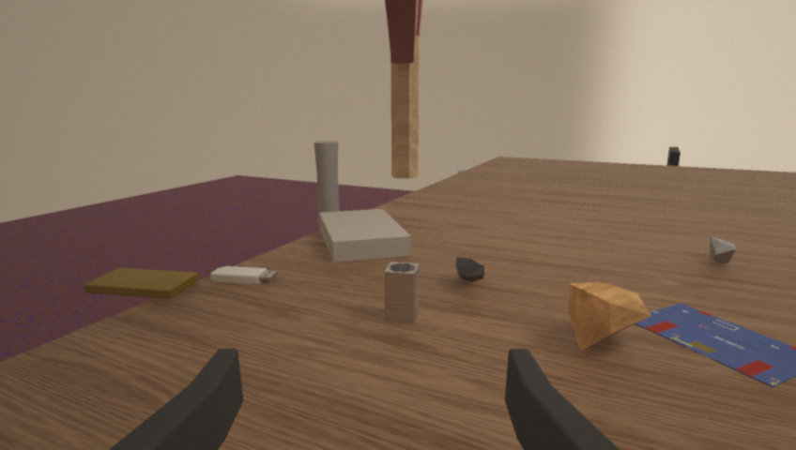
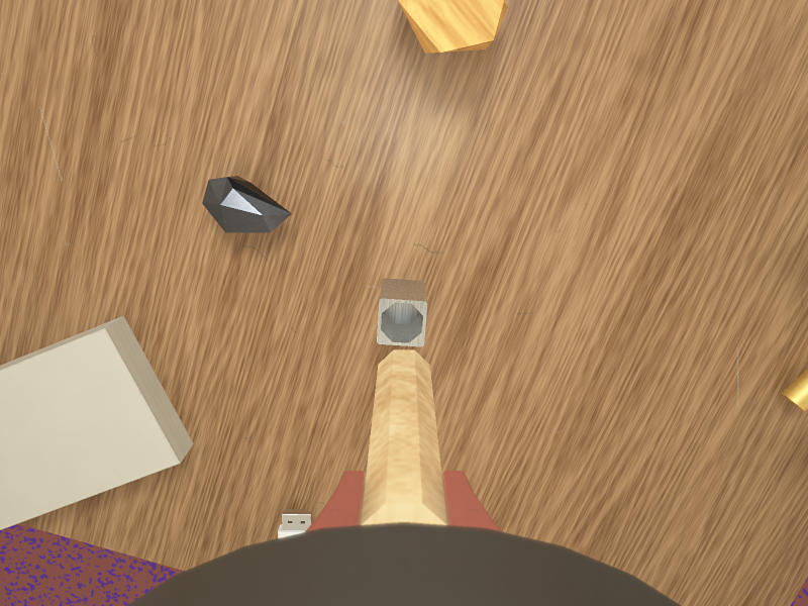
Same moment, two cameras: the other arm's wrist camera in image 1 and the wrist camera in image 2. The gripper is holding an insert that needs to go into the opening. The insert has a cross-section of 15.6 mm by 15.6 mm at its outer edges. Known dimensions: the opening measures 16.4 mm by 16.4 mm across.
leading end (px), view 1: (405, 176)
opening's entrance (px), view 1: (402, 267)
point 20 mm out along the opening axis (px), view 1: (402, 237)
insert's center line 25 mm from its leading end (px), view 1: (405, 134)
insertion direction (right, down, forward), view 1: [0.00, 0.96, 0.26]
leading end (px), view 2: (403, 374)
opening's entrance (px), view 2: (401, 322)
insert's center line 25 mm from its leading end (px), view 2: (403, 410)
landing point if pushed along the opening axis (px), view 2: (403, 318)
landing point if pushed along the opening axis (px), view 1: (405, 268)

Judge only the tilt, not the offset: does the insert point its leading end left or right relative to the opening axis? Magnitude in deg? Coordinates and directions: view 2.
0°

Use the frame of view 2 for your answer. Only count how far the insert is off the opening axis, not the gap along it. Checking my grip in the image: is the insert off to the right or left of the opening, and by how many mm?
Right, 0.8 mm

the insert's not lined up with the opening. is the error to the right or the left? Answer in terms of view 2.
to the right

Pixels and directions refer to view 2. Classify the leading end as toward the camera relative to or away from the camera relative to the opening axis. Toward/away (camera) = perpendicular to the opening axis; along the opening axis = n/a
toward

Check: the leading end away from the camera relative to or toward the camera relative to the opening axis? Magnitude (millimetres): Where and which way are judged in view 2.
2.1 mm toward

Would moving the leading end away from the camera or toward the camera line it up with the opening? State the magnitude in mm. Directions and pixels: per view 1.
1.0 mm away
